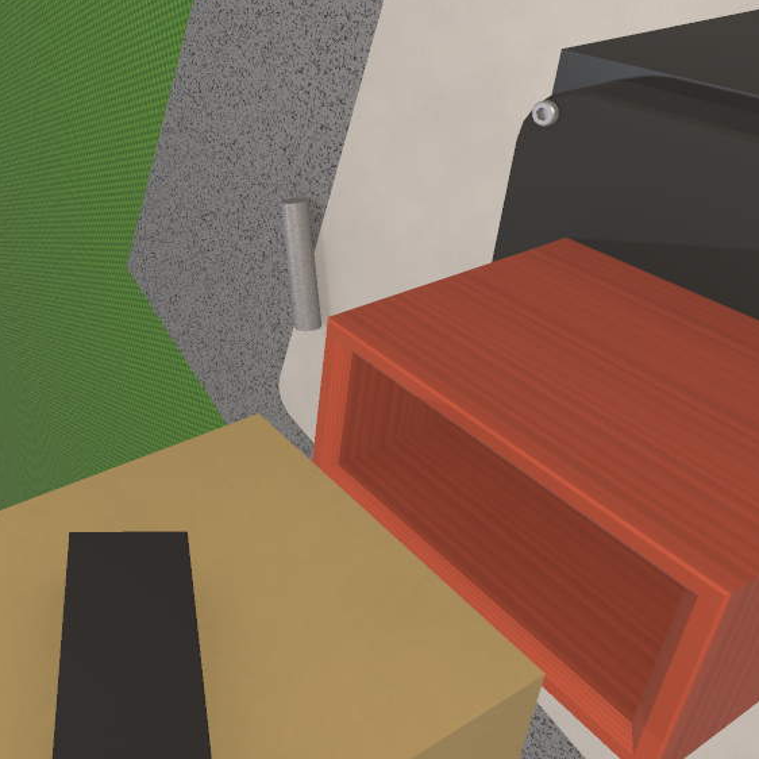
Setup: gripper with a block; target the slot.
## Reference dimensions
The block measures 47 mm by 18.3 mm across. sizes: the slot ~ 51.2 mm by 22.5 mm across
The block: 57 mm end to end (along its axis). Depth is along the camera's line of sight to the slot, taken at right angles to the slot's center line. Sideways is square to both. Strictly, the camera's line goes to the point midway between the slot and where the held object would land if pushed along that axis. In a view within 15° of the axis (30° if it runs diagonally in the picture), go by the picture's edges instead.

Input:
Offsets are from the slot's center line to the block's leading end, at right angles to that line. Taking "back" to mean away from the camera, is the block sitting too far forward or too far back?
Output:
too far forward

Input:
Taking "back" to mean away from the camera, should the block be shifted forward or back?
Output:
back

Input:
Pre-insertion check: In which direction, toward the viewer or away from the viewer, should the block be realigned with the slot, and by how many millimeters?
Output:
Away from the viewer, 0.6 mm

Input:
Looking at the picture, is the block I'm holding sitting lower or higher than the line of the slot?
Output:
lower

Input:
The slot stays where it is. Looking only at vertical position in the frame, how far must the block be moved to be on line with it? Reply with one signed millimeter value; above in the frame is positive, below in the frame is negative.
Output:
+0.9 mm
